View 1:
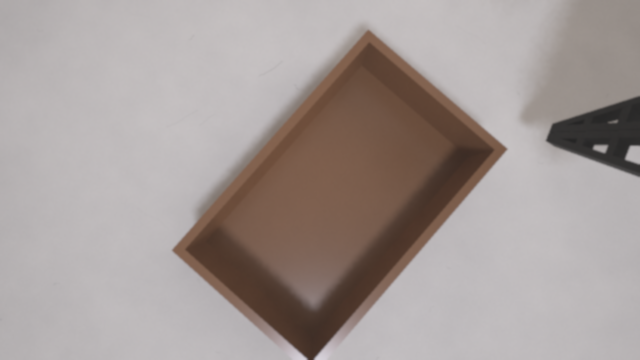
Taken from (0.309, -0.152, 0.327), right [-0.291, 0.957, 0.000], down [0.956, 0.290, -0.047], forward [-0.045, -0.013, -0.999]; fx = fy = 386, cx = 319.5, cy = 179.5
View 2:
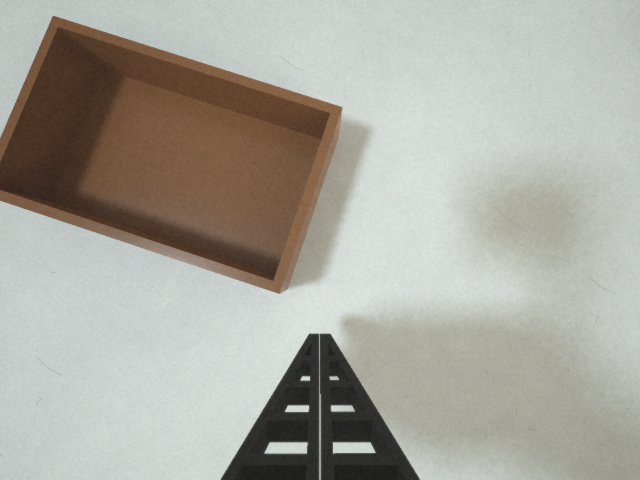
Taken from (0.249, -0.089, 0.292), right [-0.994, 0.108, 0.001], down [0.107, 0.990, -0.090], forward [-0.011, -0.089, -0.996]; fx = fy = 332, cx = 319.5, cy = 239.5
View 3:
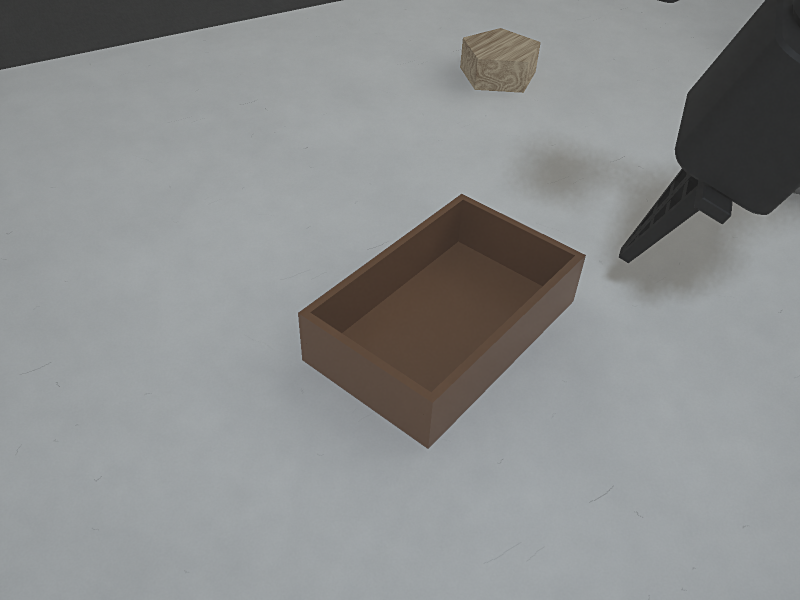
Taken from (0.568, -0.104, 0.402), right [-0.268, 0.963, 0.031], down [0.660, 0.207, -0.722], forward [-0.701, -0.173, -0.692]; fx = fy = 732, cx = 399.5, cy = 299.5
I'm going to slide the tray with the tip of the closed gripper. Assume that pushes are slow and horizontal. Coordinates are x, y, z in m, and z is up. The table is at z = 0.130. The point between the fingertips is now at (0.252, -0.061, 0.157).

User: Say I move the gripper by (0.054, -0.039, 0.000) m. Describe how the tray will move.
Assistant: It slides along with almost no turn.

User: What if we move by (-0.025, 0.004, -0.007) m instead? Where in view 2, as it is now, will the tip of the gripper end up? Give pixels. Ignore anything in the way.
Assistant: (380, 340)
